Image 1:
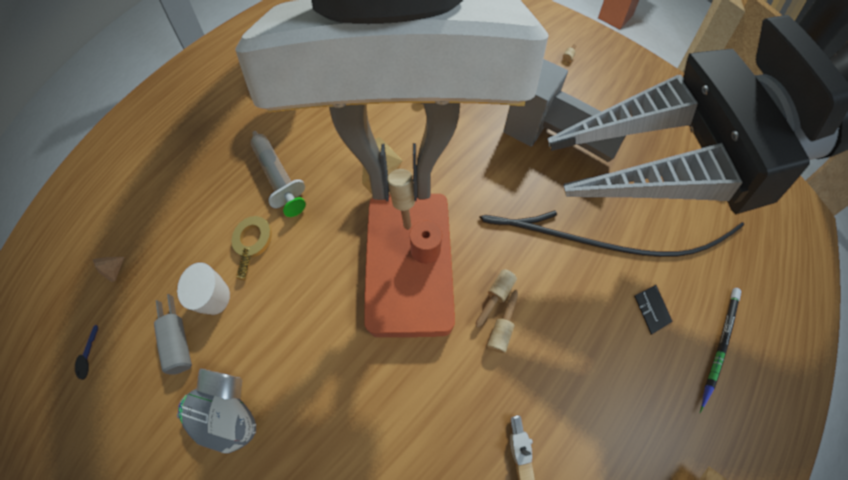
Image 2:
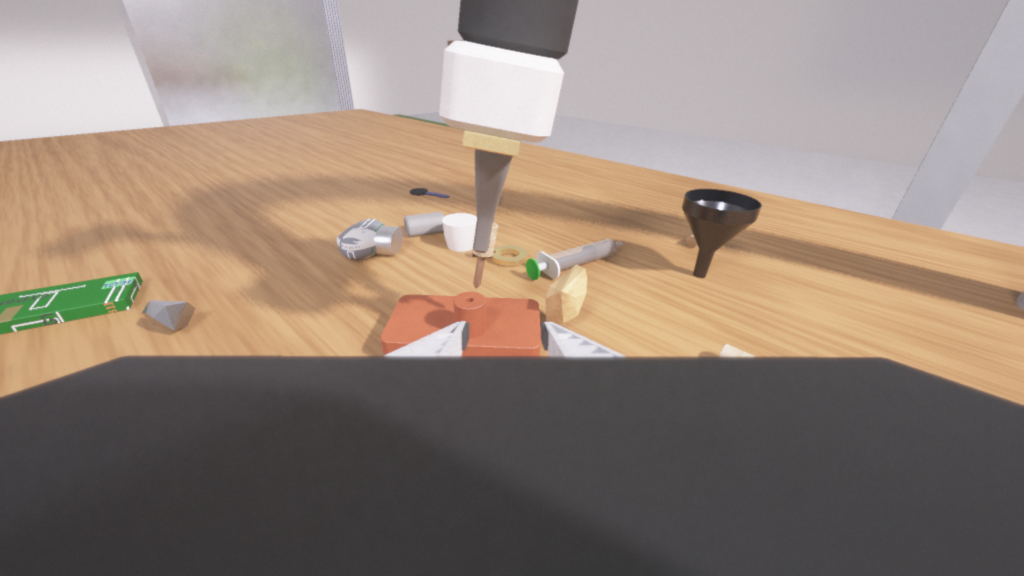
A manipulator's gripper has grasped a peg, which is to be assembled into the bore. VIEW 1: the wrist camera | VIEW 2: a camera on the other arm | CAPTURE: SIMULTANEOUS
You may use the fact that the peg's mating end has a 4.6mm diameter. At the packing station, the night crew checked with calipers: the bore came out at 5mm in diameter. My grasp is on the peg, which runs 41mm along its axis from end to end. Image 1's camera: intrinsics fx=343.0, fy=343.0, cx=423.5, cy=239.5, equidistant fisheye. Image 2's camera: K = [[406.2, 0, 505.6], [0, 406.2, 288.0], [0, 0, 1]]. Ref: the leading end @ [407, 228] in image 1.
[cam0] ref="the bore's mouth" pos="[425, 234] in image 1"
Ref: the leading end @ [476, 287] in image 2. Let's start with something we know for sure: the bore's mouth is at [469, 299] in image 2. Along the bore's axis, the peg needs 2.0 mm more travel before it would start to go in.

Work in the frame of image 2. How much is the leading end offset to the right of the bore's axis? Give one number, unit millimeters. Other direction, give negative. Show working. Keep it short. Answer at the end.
Leading end at [476, 287], bore at [469, 299]
Gap along the axis ≈ 2.0 mm
Pushed straight in, it lands at [476, 290]
Its miss has a component of 7.1 px right
Scale that way ≈ 1.71 px/mm
Offset = 7.1 / 1.71 = 4.2 mm
Answer: 4.2
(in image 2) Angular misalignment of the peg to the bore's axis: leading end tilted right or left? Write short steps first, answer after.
Leading end at [476, 287]
20 mm back along its center line: [481, 257]
If it were straight, that would be at [475, 257]
The difference has a component of 6.0 px right
At about 1.76 px/mm, that's 6.0 / 1.76 = 3.4 mm
Its tail end leans asin(3.4 / 20) = 10° that way, so its leading end points left
Answer: Left
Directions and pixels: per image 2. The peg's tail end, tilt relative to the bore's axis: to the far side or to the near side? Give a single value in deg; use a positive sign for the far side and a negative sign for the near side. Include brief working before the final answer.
Leading end at [476, 287]
20 mm back along its center line: [481, 257]
If it were straight, that would be at [475, 257]
The difference has a component of 0.5 px to the far side
At about 0.79 px/mm, that's 0.5 / 0.79 = 0.6 mm
Its tail end leans asin(0.6 / 20) = 2° that way, so its leading end points to the near side
Answer: 2
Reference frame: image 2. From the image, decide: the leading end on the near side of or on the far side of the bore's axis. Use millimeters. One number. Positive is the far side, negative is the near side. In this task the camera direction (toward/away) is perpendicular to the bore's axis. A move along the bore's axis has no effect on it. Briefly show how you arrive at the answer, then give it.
Image 2: leading end at [476, 287], bore at [469, 299]
Image 1: leading end at [407, 228], bore at [425, 234]
Let g be the gap along the axis, d the offset away from image 2's camera, and s the offset to the right in image 2
s ≈ 4.1 mm
In image 2 it looks 6.8 mm out along the axis: 0.84 g + 0.54 d - 0.01 s = 6.8
In image 1 it looks -10.2 mm across the axis (right is positive): -0.99 d - 0.16 s = -10.2
Solving: g = 1.9 mm, d = 9.6 mm
Answer: 9.6
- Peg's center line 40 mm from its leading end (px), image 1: [399, 178]
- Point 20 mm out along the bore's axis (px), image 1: [426, 217]
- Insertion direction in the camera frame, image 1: [0.00, 0.44, 0.90]
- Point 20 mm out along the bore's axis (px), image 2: [468, 268]
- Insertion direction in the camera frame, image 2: [-0.02, 0.86, 0.51]
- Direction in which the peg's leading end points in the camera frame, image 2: [-0.19, 0.87, 0.46]
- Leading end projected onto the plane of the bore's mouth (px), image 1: [408, 230]
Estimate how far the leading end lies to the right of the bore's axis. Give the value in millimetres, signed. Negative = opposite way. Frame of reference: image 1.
-10.0
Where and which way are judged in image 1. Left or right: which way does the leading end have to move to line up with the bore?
Right
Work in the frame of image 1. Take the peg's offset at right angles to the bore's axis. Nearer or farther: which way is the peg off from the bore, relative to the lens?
Farther
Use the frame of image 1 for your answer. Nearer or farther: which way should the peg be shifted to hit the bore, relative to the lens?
Nearer
